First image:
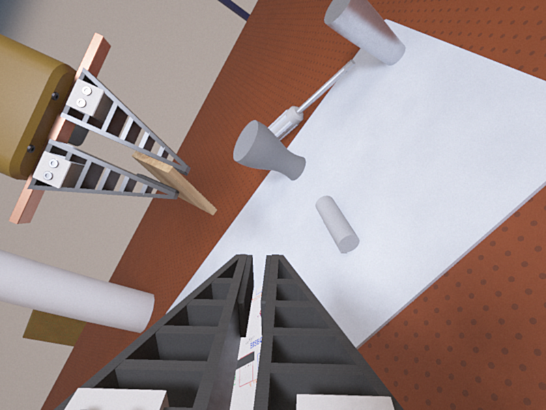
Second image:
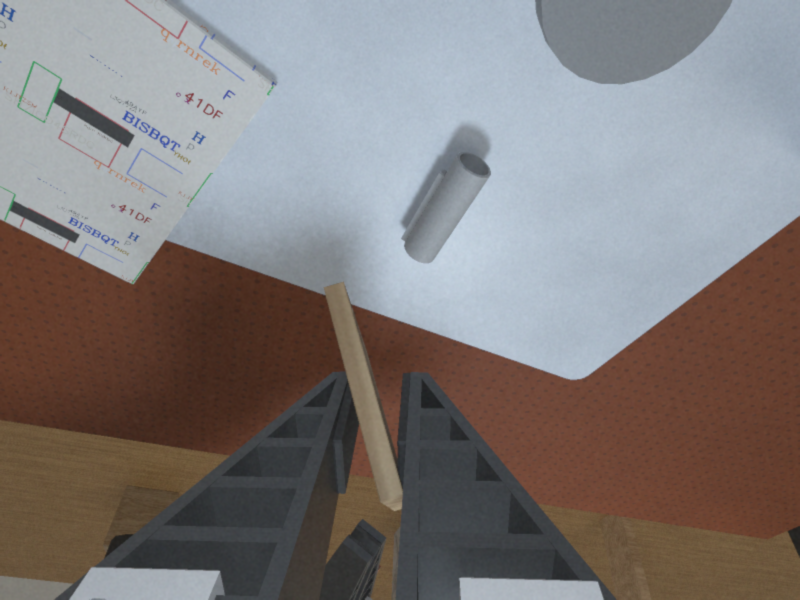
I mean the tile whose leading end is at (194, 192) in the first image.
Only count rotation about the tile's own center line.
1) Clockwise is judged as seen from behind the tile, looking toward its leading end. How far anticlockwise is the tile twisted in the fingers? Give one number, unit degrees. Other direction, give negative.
18
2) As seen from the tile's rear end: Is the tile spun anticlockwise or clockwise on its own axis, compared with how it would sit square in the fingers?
Anticlockwise
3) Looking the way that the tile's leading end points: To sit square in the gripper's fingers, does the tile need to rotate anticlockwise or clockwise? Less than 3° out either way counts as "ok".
Clockwise
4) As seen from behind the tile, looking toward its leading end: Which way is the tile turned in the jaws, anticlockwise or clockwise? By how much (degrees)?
18° anticlockwise
